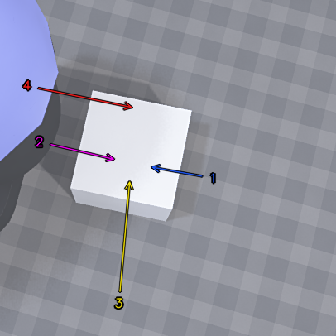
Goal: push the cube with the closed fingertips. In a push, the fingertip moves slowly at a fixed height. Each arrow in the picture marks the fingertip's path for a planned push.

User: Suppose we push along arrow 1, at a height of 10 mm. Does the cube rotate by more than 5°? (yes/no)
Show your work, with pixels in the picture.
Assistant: The push goes from [201, 176] to [152, 167].
In the picture, it goes mostly left.
The center of mass is at [130, 158]. Projected to the push's height, it's at [130, 164].
The push's line passes through the center of mass.
Pushing left, through the center of mass, slides it with almost no turn.
Answer: no
